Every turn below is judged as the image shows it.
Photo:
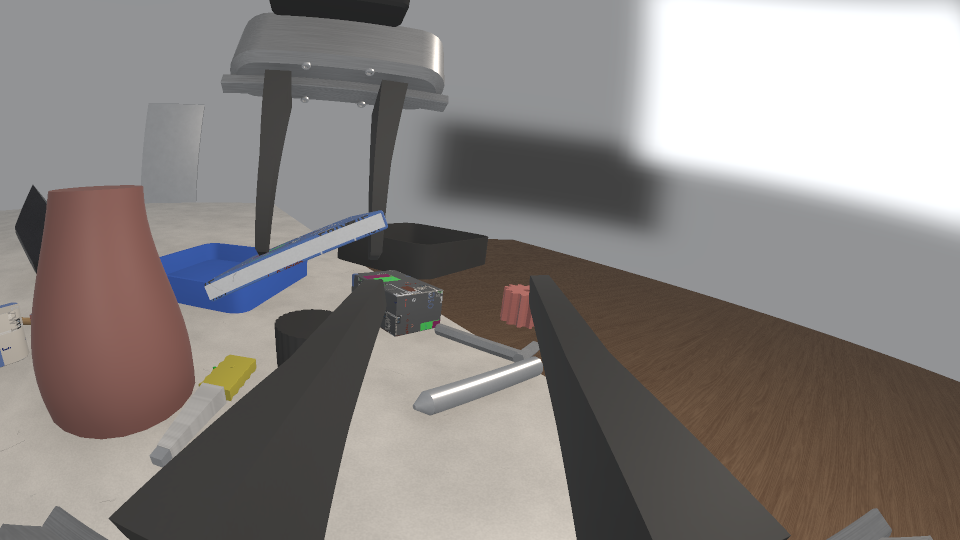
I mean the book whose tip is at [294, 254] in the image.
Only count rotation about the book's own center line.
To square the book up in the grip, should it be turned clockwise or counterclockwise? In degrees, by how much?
clockwise, 24 deg
